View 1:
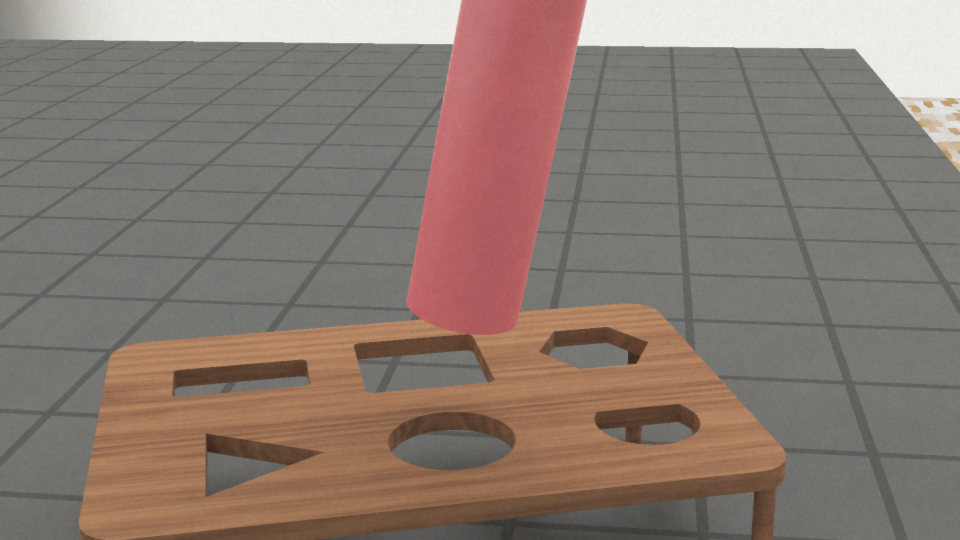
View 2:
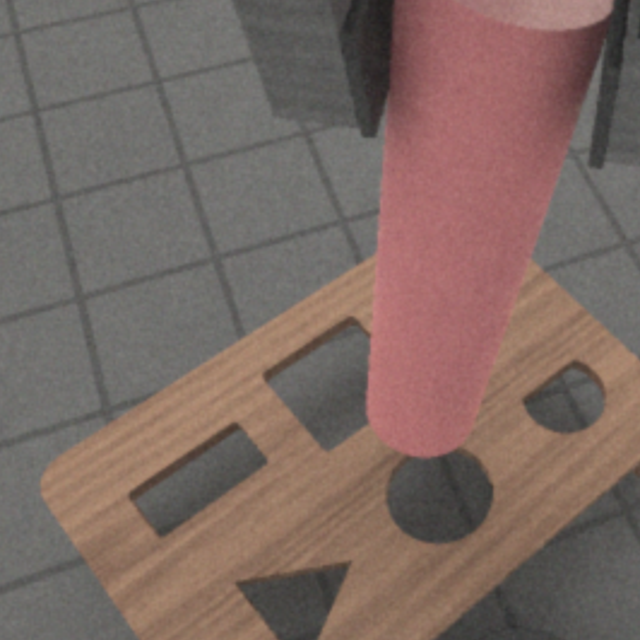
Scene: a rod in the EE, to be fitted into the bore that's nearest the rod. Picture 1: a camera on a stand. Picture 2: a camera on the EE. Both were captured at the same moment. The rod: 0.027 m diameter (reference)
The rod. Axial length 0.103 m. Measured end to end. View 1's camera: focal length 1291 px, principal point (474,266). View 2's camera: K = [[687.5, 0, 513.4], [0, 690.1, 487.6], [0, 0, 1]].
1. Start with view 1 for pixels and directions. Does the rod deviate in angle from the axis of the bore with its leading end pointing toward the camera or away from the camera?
Away
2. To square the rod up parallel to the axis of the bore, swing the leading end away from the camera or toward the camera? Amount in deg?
Toward, 2°
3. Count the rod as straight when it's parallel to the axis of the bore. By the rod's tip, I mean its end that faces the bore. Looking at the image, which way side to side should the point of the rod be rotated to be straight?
Right
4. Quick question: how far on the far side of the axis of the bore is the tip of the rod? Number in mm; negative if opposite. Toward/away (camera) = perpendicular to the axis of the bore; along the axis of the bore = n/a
11.0
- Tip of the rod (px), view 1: (462,309)
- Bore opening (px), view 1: (451,439)
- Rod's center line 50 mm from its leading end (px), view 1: (502,108)
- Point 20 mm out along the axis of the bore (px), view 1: (450,362)
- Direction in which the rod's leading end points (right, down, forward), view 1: [-0.18, 0.92, 0.36]
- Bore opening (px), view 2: (439,492)
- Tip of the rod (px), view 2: (421,409)
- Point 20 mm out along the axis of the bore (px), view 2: (434,463)
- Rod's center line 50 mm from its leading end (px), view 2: (450,268)
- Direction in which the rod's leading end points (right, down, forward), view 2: [-0.22, 0.42, 0.88]
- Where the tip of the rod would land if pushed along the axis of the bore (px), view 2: (430,456)
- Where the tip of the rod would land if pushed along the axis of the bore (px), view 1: (464,419)
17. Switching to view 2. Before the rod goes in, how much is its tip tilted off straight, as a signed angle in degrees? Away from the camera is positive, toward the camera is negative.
-2°
